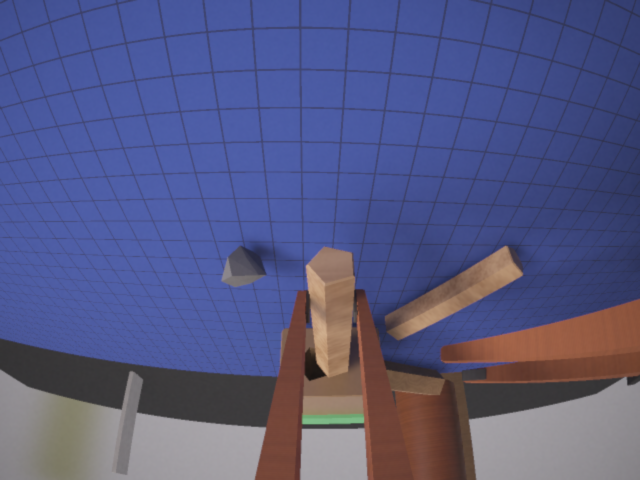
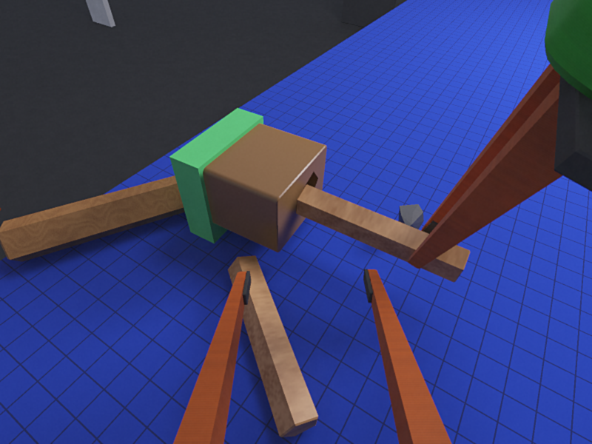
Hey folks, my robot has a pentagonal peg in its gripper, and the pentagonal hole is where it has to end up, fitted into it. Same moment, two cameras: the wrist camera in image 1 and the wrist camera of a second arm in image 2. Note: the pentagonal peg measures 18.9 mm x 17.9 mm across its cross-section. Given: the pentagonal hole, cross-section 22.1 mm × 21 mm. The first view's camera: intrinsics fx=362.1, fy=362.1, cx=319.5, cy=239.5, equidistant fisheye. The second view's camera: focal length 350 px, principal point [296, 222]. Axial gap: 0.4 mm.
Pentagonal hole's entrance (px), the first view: [315, 363]
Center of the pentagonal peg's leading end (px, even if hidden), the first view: [333, 363]
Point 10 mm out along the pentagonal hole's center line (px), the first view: [314, 357]
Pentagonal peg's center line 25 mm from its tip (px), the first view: [333, 345]
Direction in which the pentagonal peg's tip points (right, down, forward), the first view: [0.04, 0.66, 0.75]
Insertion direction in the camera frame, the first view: [0.04, 0.64, 0.77]
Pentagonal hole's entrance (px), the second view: [309, 188]
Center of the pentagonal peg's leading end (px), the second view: [302, 198]
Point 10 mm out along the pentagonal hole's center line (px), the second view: [324, 193]
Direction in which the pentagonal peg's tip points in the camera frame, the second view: [-0.87, -0.39, 0.30]
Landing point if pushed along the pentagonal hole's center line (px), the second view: [301, 198]
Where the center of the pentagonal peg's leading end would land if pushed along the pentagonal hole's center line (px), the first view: [333, 363]

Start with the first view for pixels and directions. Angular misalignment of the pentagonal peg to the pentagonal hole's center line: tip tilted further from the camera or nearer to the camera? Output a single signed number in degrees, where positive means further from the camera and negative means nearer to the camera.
-1.6

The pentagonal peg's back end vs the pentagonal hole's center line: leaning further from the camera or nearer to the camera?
Further

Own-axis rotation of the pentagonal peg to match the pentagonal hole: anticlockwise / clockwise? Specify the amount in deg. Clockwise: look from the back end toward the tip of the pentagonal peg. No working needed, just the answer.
0.0 degrees
